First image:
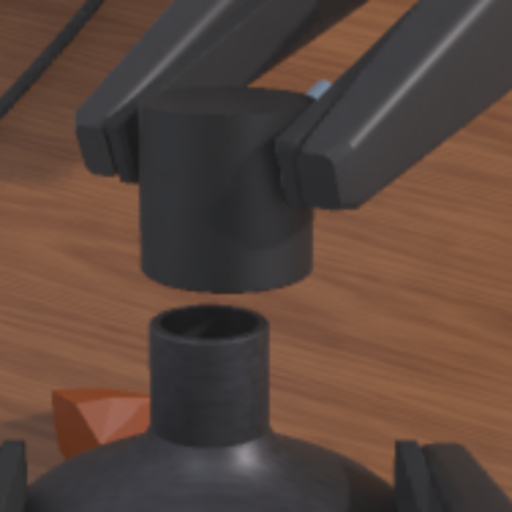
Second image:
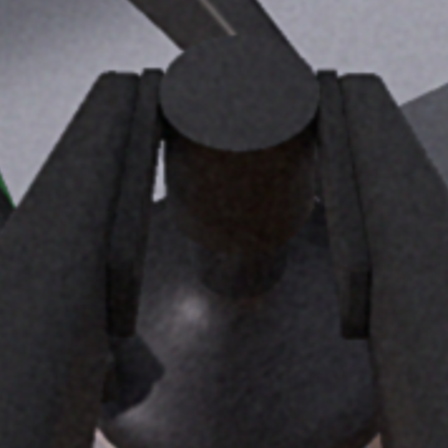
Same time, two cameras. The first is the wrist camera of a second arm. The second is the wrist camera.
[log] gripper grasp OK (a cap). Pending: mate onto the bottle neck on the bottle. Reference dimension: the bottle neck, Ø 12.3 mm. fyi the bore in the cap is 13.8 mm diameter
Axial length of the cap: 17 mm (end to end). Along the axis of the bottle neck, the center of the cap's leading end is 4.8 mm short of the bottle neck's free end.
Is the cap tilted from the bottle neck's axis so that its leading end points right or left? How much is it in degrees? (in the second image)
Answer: 0.3 degrees right
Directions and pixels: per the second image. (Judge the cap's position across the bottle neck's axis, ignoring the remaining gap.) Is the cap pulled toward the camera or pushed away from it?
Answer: pulled
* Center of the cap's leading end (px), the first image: (226, 268)
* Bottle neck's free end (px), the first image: (209, 322)
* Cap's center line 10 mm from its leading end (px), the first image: (226, 172)
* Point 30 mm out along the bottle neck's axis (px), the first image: (207, 21)
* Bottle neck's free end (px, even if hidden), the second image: (239, 200)
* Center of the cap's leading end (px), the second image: (239, 194)
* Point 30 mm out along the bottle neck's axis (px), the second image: (240, 16)
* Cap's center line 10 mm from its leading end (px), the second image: (239, 135)
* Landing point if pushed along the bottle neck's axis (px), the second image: (239, 221)
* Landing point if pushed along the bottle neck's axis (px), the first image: (226, 313)
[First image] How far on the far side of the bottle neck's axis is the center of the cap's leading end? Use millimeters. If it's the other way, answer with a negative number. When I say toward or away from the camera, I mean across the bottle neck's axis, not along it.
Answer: 2.6
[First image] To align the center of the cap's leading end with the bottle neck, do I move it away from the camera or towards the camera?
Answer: Towards
